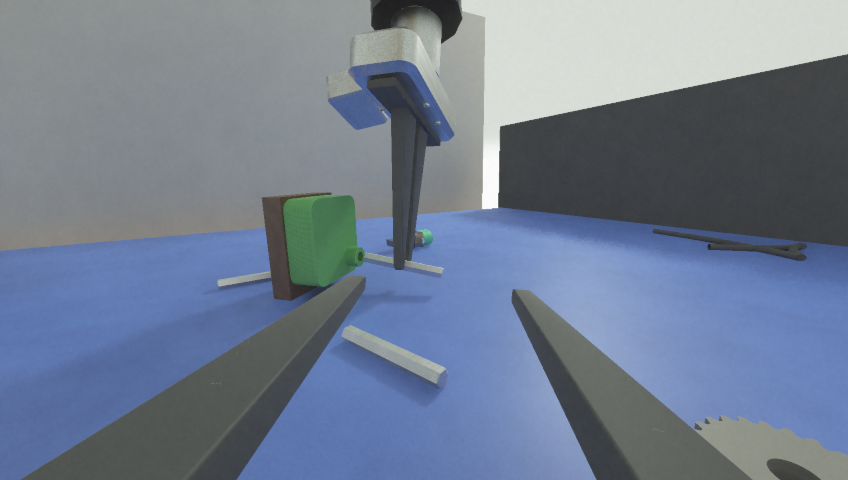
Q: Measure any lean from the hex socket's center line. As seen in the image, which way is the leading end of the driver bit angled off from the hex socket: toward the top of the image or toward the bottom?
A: top
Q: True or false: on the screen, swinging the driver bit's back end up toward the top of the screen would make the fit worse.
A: False
